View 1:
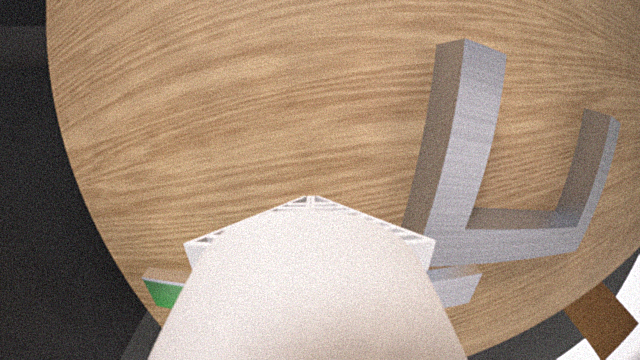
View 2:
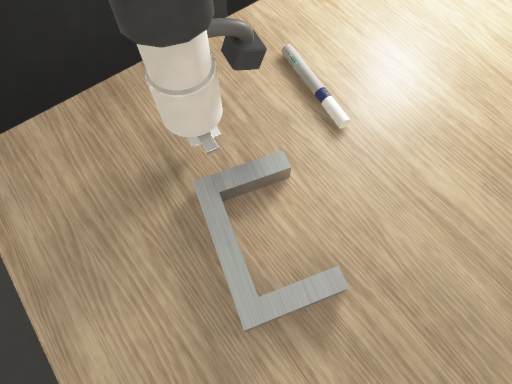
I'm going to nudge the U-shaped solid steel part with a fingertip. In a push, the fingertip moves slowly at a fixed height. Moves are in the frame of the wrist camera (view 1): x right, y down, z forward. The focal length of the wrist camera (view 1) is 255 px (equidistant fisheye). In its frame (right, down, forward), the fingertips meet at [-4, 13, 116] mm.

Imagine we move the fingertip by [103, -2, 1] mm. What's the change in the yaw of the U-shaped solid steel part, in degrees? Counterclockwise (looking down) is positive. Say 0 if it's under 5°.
0
